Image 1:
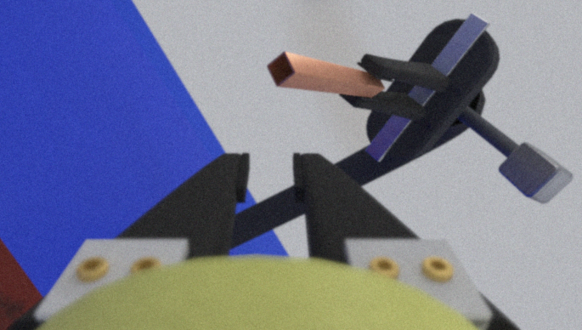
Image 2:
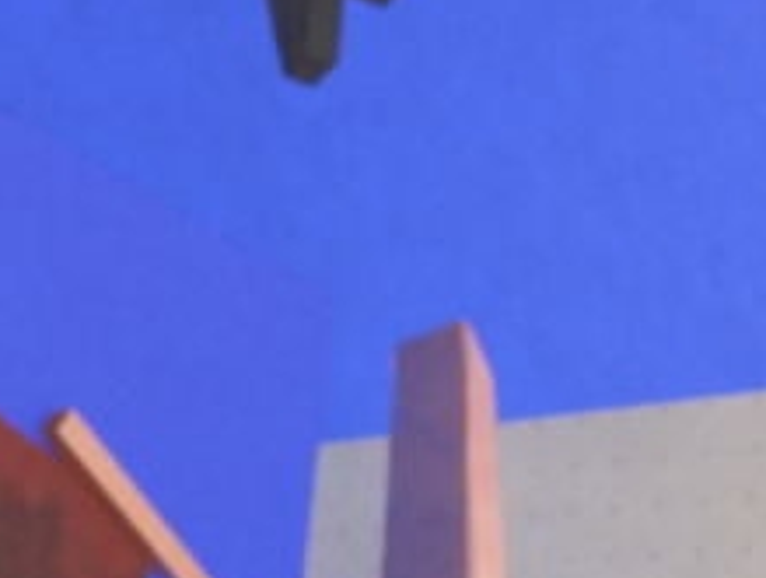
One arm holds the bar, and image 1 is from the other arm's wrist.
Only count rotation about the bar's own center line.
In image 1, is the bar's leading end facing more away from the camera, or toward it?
toward
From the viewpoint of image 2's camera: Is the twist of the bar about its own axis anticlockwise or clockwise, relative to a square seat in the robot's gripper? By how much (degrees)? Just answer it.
anticlockwise, 22°
